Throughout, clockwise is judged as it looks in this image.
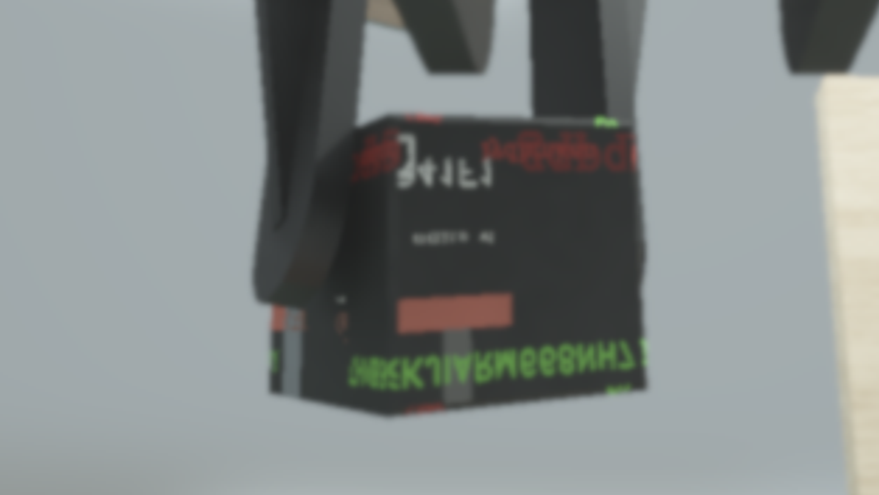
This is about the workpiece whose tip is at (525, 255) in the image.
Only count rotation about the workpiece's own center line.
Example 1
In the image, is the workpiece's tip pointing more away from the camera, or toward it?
toward

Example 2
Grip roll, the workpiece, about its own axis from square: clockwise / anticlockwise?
anticlockwise
